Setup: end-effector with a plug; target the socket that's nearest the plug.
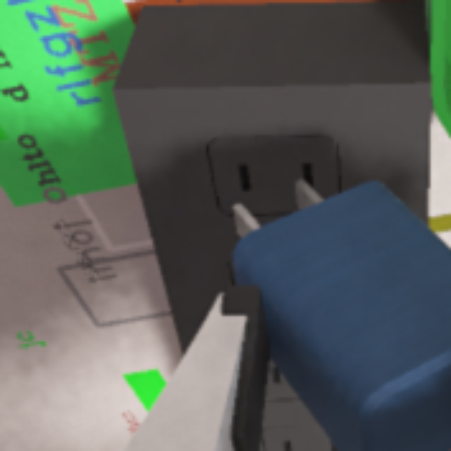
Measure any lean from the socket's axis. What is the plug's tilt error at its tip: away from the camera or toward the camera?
The tip is off by 9° away from the camera.

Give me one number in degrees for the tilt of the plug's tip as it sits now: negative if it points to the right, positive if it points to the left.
+32°

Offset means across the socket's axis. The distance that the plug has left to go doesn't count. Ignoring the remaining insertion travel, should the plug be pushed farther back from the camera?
Yes.

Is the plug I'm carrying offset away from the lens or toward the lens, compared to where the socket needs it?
It's offset toward the lens.

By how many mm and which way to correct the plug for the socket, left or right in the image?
0.8 mm right

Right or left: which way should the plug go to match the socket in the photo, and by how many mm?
Right, 0.8 mm
